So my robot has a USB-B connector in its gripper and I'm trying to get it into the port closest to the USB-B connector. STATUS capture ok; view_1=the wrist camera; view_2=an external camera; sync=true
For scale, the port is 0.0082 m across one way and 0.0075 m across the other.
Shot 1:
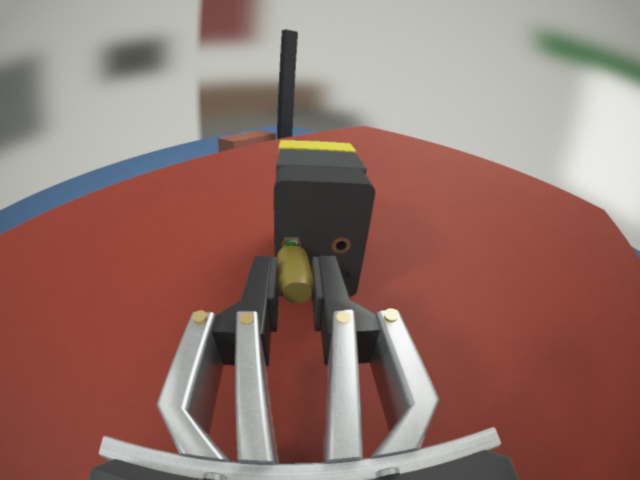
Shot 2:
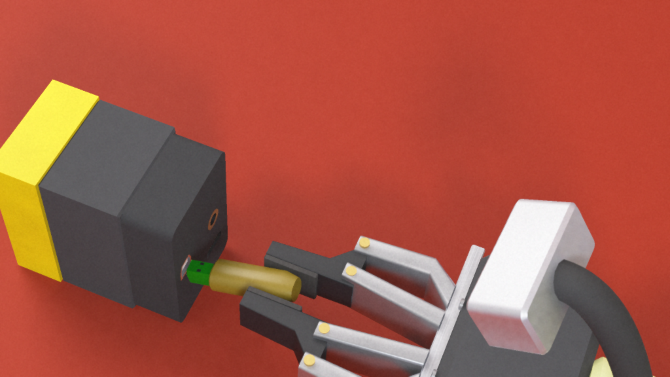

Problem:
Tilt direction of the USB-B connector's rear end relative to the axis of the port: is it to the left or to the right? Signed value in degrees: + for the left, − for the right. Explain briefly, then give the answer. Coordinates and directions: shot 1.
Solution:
Tip at (290, 248)
30 mm back along its center line: (294, 271)
If it were straight, that would be at (290, 287)
The difference has a component of 3.5 px to the right
At about 2.33 px/mm, that's 3.5 / 2.33 = 1.5 mm
Its rear end leans asin(1.5 / 30) = 3° that way, so its tip points to the left
Answer: -3
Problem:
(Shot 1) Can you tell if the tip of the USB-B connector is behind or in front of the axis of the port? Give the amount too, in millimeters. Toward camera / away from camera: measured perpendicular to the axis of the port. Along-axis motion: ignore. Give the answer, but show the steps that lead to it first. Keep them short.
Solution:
Shot 1: tip at (290, 248), port at (291, 244)
Shot 2: tip at (191, 269), port at (185, 266)
Let g be the gap along the axis, d the offset away from shot 1's camera, and s the offset to the right in shot 1
s ≈ -0.3 mm
In shot 1 it looks 2.0 mm out along the axis: 0.55 g + 0.84 d = 2.0
In shot 2 it looks 2.6 mm out along the axis: 0.96 g + 0.24 d + 0.13 s = 2.6
Solving: g = 2.6 mm, d = 0.7 mm
Answer: behind, 0.7 mm
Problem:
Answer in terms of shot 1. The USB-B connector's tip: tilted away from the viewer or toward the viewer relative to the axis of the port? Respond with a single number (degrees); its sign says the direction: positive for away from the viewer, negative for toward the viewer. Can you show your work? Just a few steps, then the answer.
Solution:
If it were straight, the USB-B connector would be seen about 34° from end-on
It's seen about 19° from end-on
Its rear end leans 34 - 19 = 15° toward the viewer, so its tip points away from the viewer
Answer: 15
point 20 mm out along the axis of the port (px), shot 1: (291, 268)
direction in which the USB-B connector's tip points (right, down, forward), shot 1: [-0.14, -0.30, 0.94]
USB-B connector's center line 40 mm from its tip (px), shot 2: (275, 285)
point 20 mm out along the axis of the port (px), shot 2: (228, 283)
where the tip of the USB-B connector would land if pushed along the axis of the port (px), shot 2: (185, 267)
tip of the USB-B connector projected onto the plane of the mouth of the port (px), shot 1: (291, 245)
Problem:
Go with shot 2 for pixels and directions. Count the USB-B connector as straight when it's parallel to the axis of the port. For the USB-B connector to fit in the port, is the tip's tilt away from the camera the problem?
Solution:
Yes
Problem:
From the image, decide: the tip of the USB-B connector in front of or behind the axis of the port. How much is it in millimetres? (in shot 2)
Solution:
behind, 0.5 mm
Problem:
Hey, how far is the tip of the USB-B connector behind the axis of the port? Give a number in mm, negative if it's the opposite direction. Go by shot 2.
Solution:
0.5
